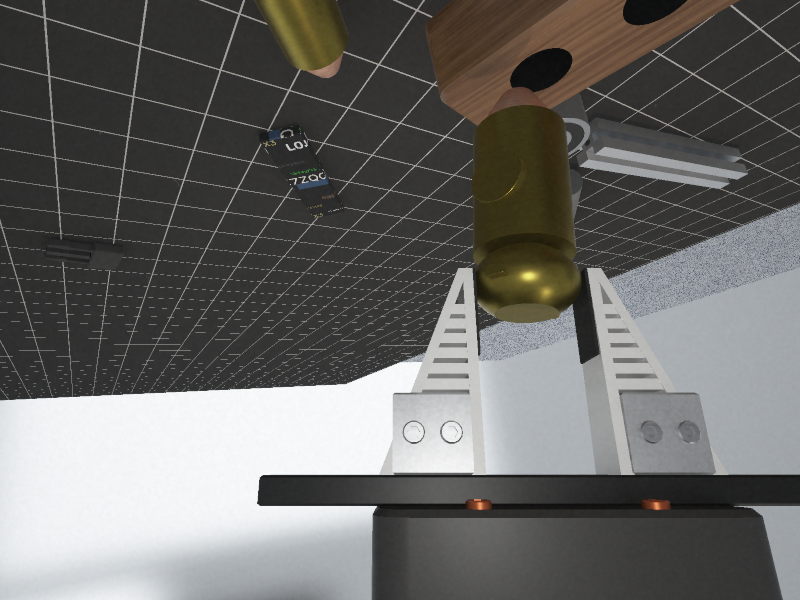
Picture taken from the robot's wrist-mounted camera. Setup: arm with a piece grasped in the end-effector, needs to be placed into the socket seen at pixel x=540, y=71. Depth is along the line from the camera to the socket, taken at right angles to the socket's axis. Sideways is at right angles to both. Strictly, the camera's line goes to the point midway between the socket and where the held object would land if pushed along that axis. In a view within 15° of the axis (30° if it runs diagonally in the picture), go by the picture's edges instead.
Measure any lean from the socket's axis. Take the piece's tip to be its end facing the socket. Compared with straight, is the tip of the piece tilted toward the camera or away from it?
The tip is tilted 10° away from the camera.
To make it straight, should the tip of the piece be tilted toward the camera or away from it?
The tip should be tilted 10° toward the camera.
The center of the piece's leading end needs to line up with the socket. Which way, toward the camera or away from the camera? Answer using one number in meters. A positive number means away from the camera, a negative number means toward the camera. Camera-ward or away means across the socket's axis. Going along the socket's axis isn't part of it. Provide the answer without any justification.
0.0092
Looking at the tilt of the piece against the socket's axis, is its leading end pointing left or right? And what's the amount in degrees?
right, 10°
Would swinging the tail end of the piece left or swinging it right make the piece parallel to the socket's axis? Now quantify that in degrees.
right, 10°
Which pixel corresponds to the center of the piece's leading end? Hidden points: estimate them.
[516, 100]
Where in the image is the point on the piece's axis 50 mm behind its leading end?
[523, 252]
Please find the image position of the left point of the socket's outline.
[510, 84]
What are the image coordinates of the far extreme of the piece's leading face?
[520, 111]
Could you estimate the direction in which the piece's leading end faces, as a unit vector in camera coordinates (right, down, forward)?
[0.05, -0.94, 0.34]
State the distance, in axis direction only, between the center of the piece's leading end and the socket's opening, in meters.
0.0122 m
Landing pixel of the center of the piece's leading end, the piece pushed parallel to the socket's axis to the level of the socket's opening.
[507, 66]
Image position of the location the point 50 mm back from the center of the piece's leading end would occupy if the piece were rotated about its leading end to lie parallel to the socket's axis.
[560, 256]
